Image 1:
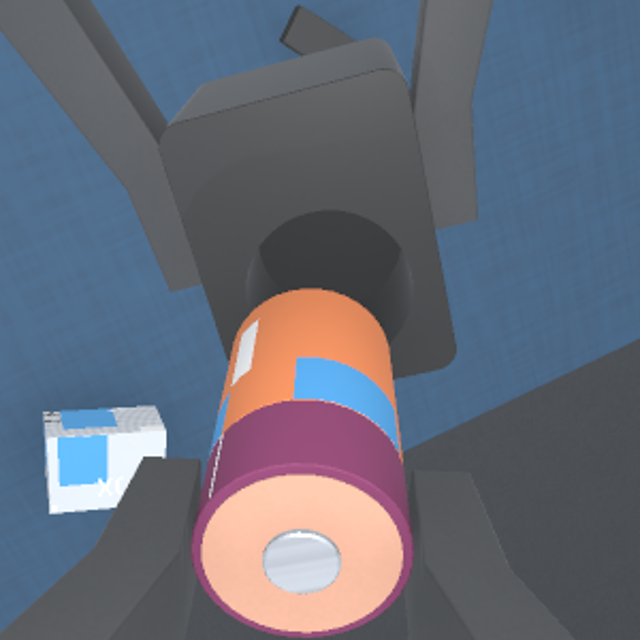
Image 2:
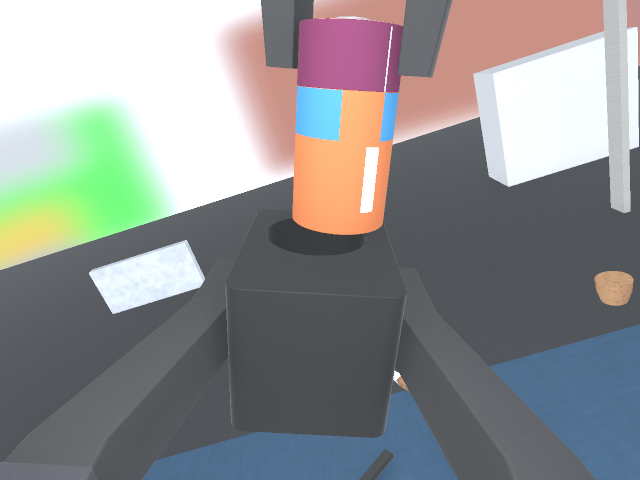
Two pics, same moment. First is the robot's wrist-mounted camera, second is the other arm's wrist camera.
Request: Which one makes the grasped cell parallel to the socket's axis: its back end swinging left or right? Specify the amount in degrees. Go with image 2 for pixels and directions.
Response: 0 deg
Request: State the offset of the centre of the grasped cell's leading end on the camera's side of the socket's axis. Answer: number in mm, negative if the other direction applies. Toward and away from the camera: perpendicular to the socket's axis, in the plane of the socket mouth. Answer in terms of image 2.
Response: -10.9
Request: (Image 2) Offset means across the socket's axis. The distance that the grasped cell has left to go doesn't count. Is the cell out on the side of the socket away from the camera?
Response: Yes
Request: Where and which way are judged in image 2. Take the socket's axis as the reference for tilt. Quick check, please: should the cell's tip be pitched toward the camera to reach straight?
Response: No
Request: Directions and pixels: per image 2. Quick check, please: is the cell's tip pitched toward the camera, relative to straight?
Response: Yes
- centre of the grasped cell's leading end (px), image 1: (310, 361)
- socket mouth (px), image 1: (329, 292)
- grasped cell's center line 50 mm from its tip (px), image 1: (301, 558)
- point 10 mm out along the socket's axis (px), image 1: (328, 317)
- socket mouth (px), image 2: (316, 234)
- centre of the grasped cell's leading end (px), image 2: (337, 219)
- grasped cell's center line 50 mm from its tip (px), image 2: (352, 24)
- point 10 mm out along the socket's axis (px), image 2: (318, 197)
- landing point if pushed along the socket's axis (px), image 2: (337, 220)
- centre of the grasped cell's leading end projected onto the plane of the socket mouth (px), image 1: (310, 360)
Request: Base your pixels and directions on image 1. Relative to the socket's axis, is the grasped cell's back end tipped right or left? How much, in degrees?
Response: 0 deg
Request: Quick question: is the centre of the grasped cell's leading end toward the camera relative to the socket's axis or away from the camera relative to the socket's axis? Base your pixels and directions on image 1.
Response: away
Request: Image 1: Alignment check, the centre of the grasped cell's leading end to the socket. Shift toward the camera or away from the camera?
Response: toward
